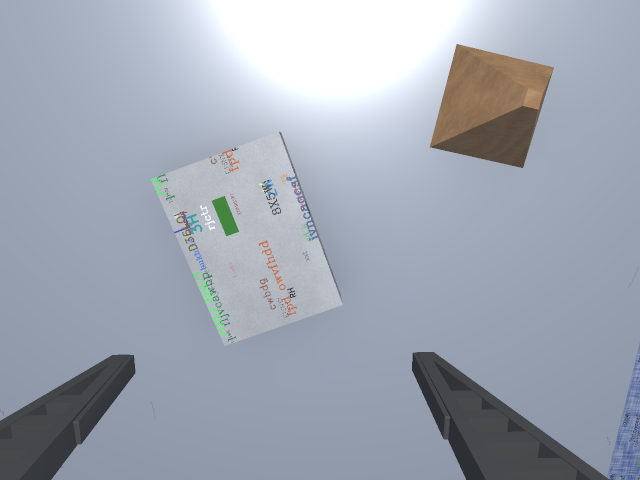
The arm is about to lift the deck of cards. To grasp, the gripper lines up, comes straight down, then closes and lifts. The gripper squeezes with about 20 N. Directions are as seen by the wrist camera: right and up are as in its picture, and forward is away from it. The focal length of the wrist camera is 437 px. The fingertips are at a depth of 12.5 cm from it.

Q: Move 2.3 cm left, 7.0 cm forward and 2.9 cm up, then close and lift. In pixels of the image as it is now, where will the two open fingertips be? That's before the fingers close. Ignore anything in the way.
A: [148, 252] and [326, 252]

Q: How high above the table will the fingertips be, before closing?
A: 2.2 cm

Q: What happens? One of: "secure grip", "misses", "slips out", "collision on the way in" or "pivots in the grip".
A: misses
